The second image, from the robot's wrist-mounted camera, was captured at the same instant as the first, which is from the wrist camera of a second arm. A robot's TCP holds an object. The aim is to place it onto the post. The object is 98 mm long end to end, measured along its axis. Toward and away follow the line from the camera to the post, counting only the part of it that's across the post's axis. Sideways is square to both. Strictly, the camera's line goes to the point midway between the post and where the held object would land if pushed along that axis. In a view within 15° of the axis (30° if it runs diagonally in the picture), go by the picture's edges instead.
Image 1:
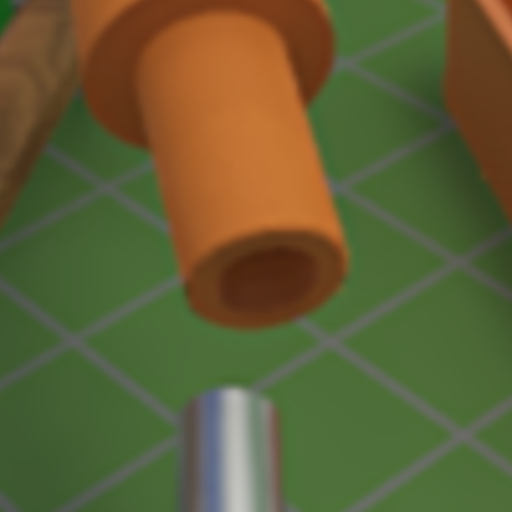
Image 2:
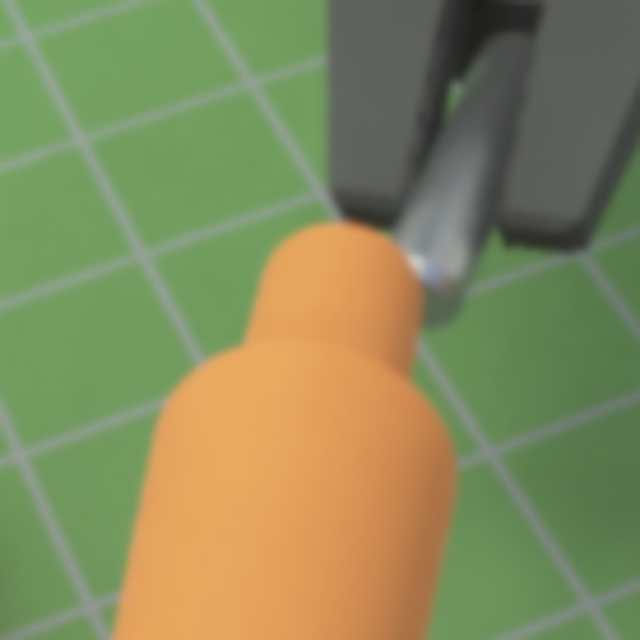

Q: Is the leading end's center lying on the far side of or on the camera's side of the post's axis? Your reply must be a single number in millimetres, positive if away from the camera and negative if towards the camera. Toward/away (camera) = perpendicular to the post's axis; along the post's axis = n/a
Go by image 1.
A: -6
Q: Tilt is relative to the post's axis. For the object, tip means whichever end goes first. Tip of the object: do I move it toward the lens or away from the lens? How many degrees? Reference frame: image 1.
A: Toward the lens, 6.0°
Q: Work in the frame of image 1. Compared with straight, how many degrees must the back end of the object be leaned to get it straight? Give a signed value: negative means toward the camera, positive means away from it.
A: +6.0°
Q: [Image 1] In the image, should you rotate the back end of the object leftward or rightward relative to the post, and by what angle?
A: Rightward, 10.2°
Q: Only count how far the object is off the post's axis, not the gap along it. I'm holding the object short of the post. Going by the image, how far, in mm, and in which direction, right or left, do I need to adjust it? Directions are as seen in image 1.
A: 3 mm, left
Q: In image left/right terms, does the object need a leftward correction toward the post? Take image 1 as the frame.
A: Yes
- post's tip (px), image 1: (227, 410)
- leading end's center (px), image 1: (268, 281)
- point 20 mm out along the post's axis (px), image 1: (223, 224)
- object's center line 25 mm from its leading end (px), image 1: (206, 53)
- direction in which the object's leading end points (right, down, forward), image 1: [0.22, 0.87, -0.43]
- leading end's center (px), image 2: (343, 292)
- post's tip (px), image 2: (412, 303)
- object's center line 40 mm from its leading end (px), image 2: (272, 624)
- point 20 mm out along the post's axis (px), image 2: (343, 463)
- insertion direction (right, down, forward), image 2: [0.16, -0.63, 0.76]
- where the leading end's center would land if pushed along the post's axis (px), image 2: (370, 237)
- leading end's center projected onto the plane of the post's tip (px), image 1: (271, 355)
